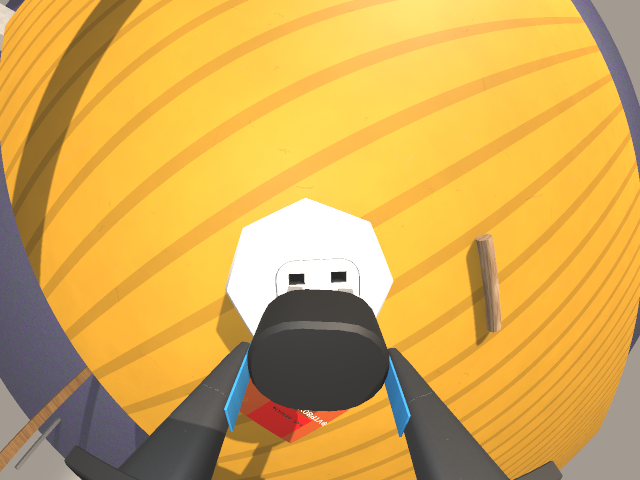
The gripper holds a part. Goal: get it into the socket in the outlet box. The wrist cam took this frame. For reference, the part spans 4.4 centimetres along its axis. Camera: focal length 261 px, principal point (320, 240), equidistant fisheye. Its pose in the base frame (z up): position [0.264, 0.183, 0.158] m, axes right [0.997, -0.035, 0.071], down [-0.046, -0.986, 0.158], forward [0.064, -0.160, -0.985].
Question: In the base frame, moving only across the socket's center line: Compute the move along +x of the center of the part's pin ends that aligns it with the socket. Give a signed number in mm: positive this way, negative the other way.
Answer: 0.9
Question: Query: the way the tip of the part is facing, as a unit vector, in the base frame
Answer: [0.08, 0.07, -0.99]
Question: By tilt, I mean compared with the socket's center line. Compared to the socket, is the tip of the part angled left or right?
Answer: Right.
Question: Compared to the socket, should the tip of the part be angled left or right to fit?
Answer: Left.
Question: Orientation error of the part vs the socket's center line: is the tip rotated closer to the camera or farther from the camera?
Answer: closer
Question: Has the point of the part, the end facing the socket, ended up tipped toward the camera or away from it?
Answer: Toward the camera
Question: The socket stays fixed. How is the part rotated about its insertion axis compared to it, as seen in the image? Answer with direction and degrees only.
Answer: clockwise 5 degrees
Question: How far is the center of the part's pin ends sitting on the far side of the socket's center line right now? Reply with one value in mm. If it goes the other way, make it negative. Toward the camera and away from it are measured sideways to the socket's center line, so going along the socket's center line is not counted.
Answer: -0.3
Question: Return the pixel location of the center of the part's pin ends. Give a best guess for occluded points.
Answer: (319, 310)
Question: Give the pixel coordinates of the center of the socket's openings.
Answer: (318, 295)
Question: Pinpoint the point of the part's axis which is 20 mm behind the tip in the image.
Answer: (318, 334)
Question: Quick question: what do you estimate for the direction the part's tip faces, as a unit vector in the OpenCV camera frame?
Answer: [0.01, -0.23, 0.97]
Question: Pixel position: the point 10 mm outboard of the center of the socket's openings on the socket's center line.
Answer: (319, 302)
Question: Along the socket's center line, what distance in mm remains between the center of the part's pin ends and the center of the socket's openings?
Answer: 19.3 mm
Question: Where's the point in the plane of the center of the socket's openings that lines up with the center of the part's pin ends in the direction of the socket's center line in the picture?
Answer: (316, 295)
